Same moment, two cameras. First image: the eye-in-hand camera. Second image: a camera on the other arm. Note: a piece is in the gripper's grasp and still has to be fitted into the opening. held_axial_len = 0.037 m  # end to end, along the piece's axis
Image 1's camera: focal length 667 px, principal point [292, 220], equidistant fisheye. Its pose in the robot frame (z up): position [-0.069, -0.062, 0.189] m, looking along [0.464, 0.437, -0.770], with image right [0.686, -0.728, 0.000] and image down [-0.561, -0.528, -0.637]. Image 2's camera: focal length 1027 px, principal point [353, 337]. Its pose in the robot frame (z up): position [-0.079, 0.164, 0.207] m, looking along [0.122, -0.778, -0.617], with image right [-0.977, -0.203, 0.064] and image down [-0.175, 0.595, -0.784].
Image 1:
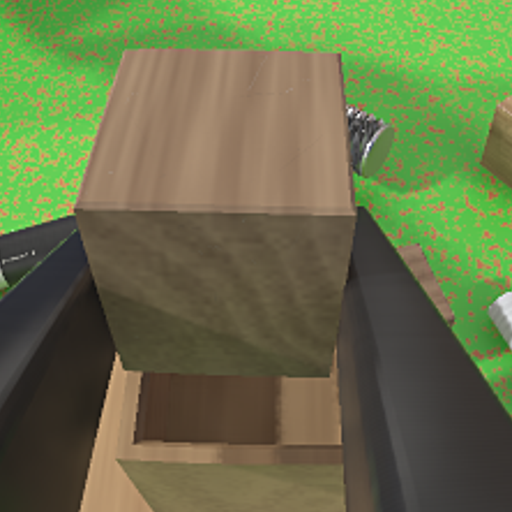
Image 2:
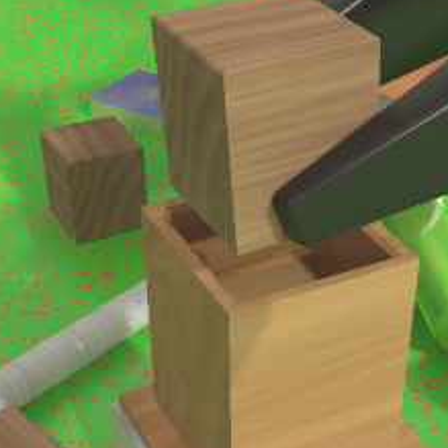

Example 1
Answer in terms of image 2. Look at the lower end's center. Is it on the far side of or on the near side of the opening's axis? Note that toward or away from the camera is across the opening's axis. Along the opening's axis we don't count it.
near side
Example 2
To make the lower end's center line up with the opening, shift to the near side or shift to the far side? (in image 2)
far side
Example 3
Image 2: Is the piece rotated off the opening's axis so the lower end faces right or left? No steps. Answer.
right
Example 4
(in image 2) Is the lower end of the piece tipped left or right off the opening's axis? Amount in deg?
right, 3°
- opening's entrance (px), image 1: [255, 343]
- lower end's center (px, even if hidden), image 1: [231, 293]
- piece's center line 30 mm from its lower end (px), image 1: [224, 157]
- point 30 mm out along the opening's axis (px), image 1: [246, 236]
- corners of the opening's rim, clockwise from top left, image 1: [164, 257], [355, 258], [366, 441], [141, 438]
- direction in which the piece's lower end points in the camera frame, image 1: [-0.04, 0.67, 0.74]
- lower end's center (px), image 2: [272, 200]
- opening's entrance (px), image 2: [277, 232]
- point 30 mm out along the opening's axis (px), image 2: [279, 103]
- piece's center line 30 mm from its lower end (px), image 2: [264, 61]
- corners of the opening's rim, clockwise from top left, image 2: [163, 210], [309, 175], [394, 253], [238, 299]
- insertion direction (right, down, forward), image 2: [-0.06, 0.78, 0.62]
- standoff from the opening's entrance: 10.6 mm
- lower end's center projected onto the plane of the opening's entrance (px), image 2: [271, 244]
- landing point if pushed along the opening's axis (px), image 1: [235, 326]
